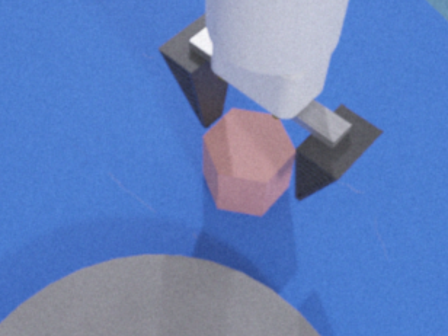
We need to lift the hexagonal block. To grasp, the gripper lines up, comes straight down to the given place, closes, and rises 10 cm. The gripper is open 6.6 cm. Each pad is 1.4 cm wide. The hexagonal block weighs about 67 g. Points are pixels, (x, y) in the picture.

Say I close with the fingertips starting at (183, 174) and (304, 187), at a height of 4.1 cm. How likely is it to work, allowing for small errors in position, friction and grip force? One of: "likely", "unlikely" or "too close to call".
too close to call
